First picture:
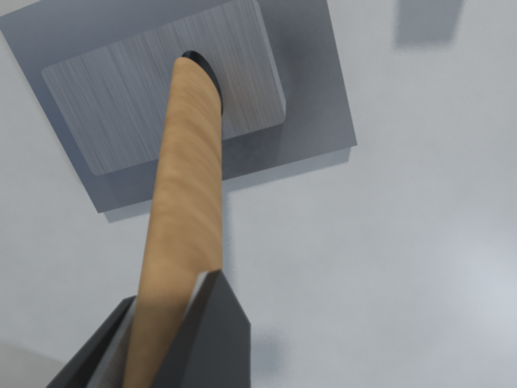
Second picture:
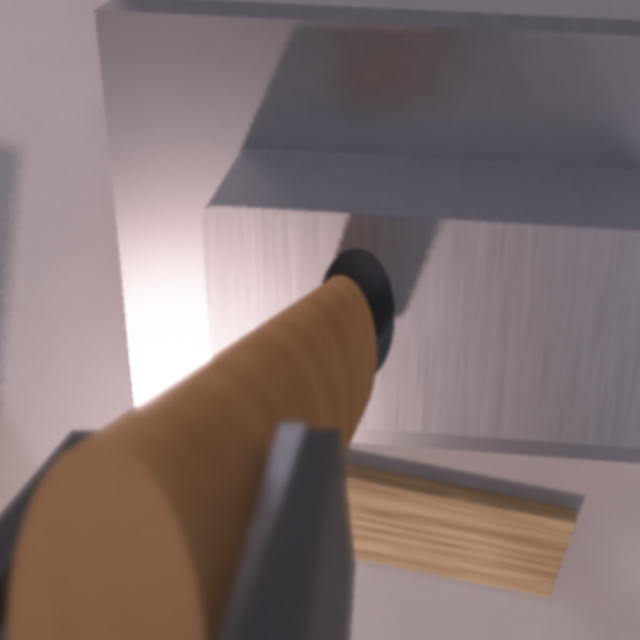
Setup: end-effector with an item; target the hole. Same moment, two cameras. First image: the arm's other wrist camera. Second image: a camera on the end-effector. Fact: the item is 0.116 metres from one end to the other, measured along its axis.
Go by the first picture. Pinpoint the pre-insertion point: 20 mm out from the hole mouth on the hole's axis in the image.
[189, 99]
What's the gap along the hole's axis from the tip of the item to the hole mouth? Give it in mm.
10.1 mm
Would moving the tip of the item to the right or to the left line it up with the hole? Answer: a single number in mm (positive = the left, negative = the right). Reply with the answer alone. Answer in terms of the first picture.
1.1
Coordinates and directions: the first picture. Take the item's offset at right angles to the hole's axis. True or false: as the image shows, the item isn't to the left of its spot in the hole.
True
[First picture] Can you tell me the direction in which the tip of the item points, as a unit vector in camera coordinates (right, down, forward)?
[-0.07, -0.73, 0.68]
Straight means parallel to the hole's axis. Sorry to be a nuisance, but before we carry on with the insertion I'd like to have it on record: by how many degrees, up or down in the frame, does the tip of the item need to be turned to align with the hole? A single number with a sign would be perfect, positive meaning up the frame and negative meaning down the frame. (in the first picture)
-21.9°
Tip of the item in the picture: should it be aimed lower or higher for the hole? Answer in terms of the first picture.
lower
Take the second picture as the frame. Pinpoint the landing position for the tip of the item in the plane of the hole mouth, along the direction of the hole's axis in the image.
[348, 322]
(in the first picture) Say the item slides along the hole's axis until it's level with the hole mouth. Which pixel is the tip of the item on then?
[203, 85]
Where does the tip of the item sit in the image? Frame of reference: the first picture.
[198, 89]
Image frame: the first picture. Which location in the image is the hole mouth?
[201, 89]
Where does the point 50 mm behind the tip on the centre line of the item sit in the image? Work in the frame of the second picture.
[294, 414]
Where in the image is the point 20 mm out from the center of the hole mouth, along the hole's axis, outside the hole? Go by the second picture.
[343, 376]
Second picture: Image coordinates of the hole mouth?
[356, 318]
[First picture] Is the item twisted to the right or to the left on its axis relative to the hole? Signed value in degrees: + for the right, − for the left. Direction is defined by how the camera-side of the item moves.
-5.5
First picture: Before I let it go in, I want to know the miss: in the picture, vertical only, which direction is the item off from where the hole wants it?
Up
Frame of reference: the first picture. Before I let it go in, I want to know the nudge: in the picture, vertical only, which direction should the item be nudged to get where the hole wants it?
Down
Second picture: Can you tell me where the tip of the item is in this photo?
[342, 351]
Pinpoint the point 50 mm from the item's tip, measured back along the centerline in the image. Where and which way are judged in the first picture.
[192, 182]
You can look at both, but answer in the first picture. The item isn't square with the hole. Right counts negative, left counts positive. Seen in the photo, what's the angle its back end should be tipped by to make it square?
8.1°
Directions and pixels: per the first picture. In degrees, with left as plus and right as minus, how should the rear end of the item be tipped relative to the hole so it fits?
+8.1°
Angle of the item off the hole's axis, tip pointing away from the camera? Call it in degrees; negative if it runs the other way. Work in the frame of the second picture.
23.0
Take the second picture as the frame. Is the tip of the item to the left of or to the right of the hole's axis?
Left
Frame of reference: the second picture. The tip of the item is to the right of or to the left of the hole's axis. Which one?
Left
